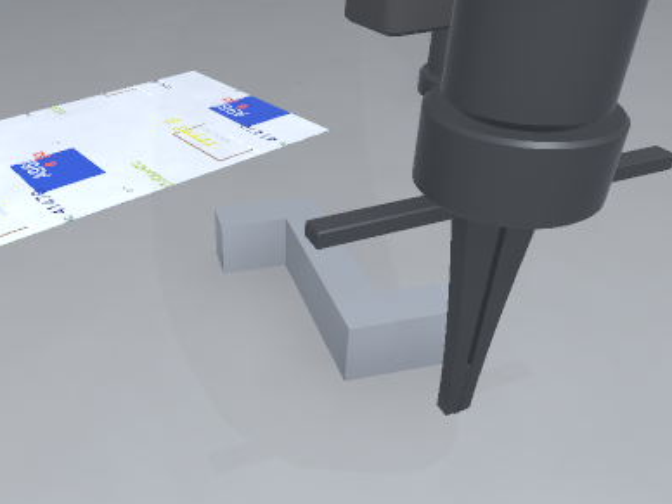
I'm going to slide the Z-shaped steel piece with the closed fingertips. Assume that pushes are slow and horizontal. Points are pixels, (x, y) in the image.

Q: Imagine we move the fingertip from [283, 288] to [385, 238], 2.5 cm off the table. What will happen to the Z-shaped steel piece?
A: It slides, and turns counterclockwise by about 35° (seen from above).
